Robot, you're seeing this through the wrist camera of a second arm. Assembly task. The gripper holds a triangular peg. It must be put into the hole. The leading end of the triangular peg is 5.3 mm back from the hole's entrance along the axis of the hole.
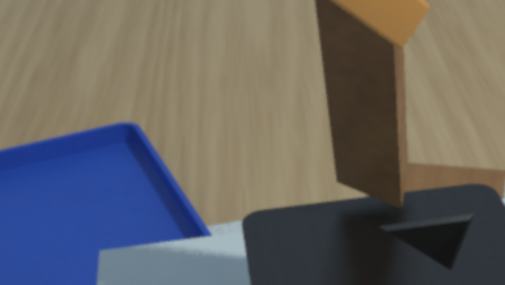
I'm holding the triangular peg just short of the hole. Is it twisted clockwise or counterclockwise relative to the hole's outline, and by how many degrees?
Counterclockwise, 12 degrees.

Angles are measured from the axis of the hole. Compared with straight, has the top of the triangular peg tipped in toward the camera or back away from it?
It has tipped 6 degrees in toward the camera.

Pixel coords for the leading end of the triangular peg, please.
[382, 182]

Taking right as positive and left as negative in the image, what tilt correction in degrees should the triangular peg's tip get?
-3°

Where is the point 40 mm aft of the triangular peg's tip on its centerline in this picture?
[371, 35]

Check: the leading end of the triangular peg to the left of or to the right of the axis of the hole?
left

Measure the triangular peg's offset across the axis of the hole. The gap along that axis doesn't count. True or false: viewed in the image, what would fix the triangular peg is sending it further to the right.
True

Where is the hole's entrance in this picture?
[434, 236]

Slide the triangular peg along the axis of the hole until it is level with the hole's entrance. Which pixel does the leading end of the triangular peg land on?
[382, 200]

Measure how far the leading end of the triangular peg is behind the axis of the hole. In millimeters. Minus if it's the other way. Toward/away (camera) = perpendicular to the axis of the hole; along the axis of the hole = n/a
+16

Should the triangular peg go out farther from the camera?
No
